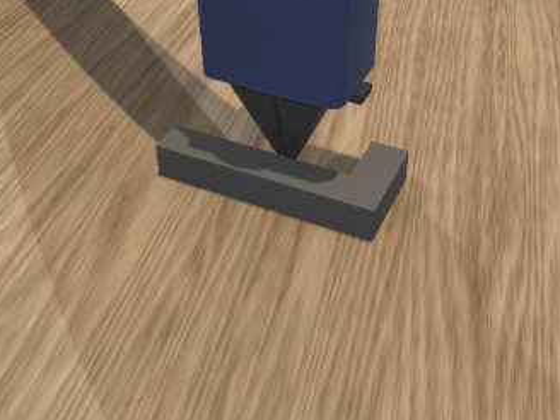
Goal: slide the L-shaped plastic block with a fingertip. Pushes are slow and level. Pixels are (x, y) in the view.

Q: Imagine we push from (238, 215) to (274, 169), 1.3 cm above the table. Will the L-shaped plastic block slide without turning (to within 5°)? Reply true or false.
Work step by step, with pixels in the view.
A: In the view, it goes mostly up.
The center of mass is at (291, 179).
The push's line passes left of the center of mass.
Pushing up, left of the center of mass, turns it clockwise.
Answer: false
